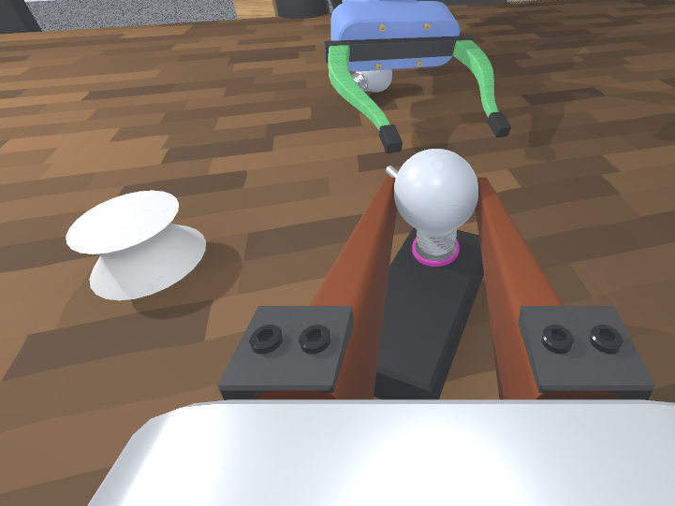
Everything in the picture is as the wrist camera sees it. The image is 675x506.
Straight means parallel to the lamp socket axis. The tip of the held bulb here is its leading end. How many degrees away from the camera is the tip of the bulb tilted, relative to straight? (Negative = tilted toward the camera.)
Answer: 18°
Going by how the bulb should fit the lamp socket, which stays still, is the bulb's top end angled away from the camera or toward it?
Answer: The top end is angled 18 degrees toward the camera.
